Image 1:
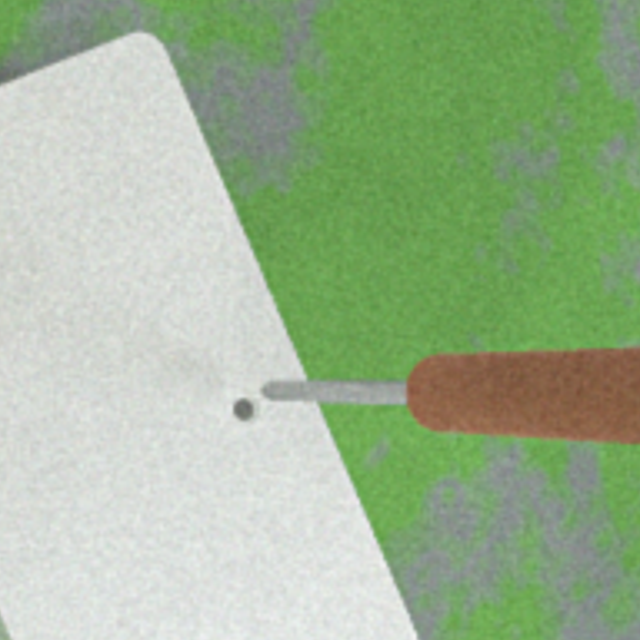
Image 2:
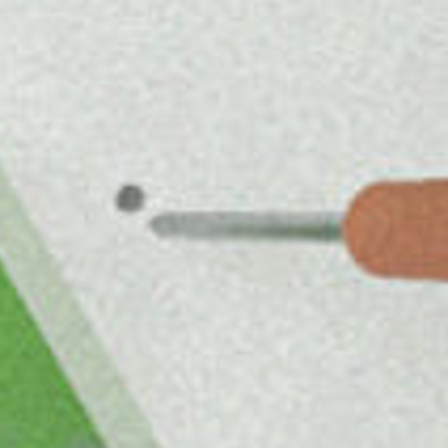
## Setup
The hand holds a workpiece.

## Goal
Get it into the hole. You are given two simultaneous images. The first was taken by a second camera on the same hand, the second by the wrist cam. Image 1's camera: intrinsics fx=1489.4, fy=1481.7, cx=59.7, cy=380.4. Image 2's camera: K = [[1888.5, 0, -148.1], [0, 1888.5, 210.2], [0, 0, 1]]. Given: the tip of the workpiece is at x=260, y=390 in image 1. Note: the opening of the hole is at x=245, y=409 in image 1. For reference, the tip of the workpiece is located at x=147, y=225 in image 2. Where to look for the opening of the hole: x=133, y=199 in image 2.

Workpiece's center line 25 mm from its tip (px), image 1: x=363, y=391
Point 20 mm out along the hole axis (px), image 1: x=342, y=399
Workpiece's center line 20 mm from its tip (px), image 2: x=253, y=227
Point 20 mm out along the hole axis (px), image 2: x=209, y=218
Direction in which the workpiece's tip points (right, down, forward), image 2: [-0.28, 0.00, 0.96]
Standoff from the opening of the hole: 3.4 mm
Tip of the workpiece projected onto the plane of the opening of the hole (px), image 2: x=135, y=221
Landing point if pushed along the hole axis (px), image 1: x=244, y=391
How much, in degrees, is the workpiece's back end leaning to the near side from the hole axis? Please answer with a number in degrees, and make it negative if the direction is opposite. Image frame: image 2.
-5
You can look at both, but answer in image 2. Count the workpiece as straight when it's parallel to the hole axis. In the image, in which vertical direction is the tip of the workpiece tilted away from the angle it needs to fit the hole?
Down
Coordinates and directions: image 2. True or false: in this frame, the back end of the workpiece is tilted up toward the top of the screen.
True
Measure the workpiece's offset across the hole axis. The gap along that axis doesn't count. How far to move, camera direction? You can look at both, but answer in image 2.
0.8 mm toward the camera.
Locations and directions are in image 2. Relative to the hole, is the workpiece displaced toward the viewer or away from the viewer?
Away from the viewer
